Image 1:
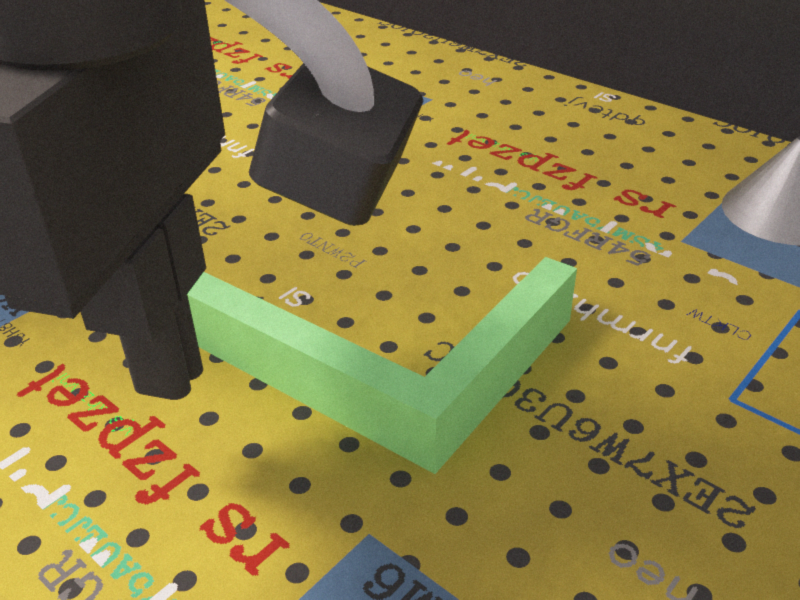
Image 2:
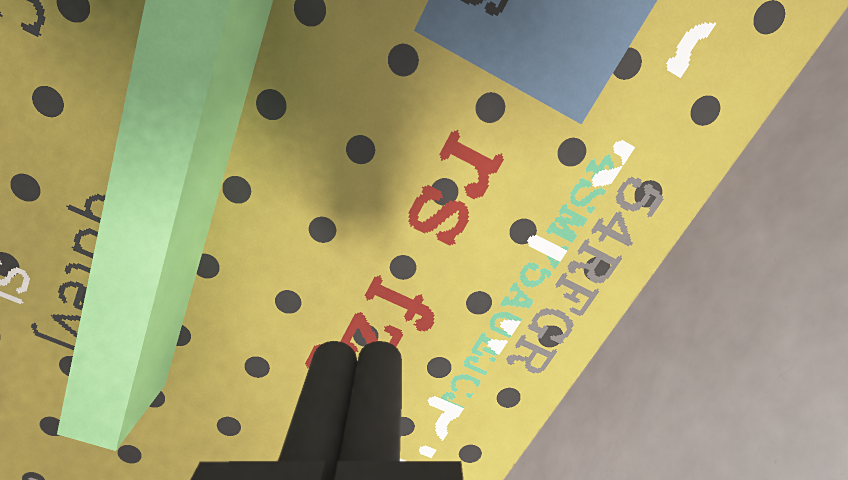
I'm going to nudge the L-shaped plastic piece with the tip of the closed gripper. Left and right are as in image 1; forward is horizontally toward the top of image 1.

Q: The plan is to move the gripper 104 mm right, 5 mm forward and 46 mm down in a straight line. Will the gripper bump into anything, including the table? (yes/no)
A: yes
